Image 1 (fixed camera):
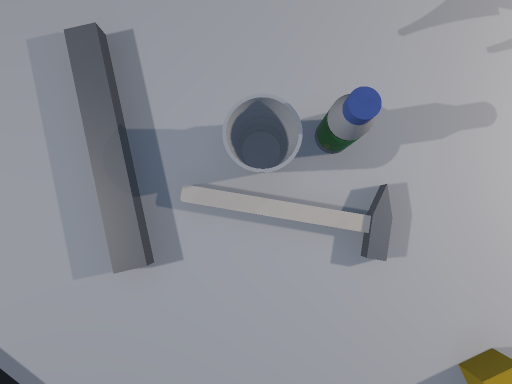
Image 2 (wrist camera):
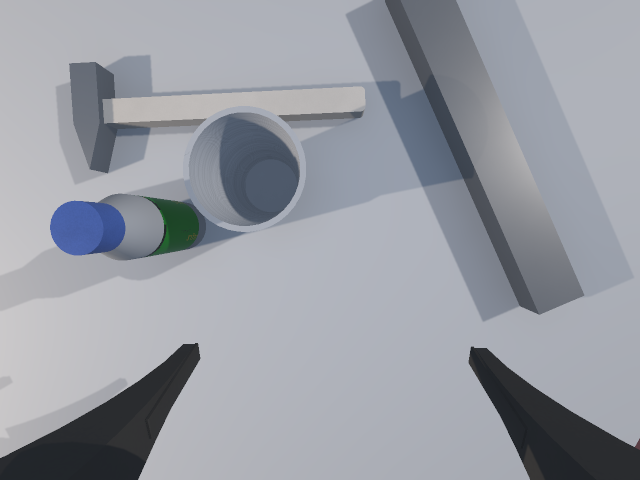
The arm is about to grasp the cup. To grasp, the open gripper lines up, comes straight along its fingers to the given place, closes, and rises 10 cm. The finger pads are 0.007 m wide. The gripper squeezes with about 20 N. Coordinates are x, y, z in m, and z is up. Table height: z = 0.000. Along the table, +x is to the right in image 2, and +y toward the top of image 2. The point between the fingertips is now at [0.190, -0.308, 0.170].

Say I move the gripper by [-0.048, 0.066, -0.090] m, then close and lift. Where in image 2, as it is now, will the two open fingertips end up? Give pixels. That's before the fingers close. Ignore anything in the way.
[179, 186] and [327, 186]

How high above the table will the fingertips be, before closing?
0.080 m

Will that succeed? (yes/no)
yes
